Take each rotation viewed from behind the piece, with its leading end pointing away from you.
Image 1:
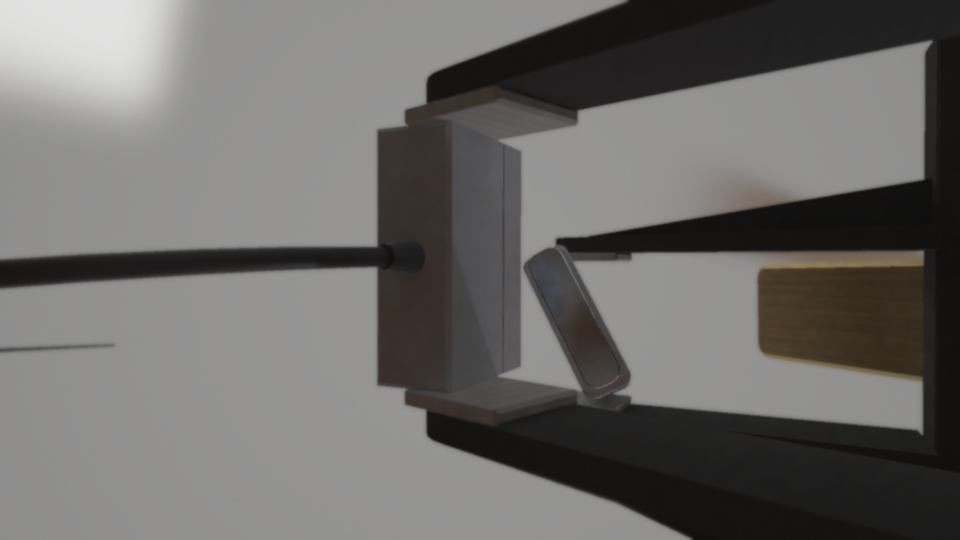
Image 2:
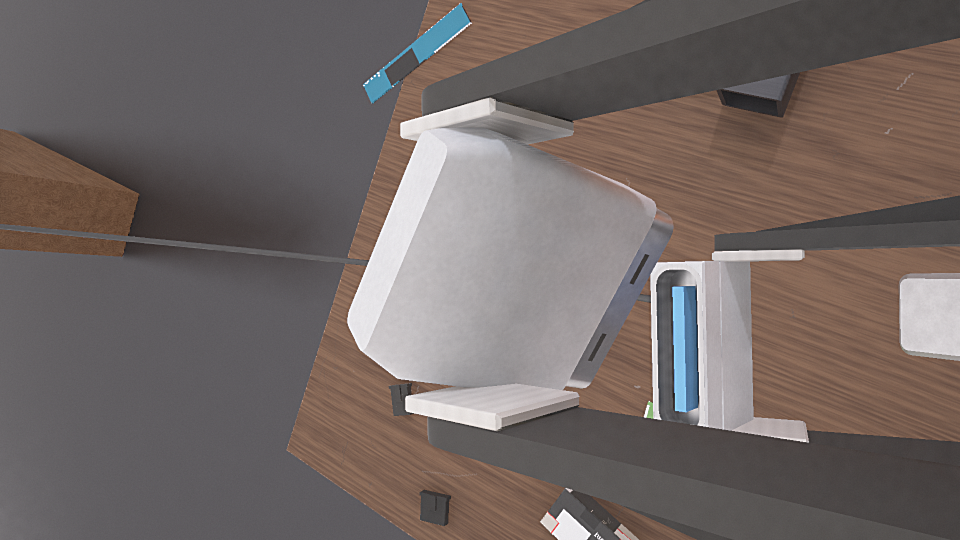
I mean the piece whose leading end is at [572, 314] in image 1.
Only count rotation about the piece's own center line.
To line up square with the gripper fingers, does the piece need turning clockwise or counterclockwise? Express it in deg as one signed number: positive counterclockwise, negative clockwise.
28
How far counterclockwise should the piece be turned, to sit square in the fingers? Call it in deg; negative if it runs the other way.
28
